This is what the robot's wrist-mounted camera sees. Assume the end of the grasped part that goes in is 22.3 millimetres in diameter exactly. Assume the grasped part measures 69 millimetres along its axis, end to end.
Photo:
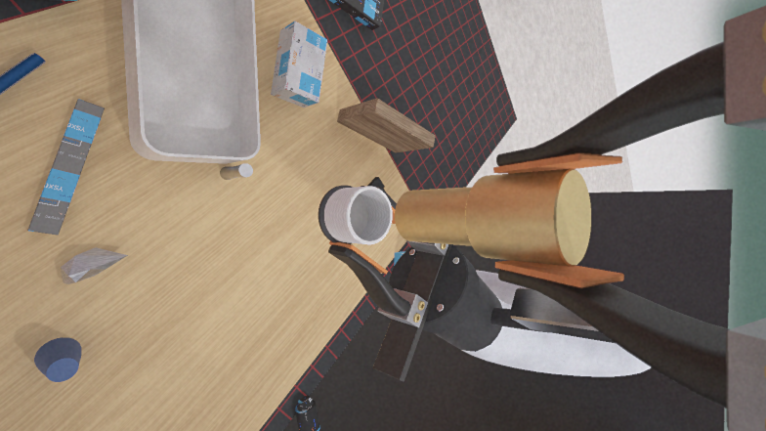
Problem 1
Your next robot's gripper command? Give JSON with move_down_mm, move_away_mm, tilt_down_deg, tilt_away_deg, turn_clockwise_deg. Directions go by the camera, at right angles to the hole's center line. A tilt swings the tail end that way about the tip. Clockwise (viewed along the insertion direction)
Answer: {"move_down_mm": 0.0, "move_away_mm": 0.0, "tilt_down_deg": 0, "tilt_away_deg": 0, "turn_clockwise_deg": 0}
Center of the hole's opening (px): (371, 215)
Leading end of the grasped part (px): (413, 215)
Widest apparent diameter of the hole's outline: 52 px
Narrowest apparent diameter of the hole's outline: 40 px
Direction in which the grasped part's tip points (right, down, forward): [-0.73, 0.01, 0.68]
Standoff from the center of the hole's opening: 28.8 mm
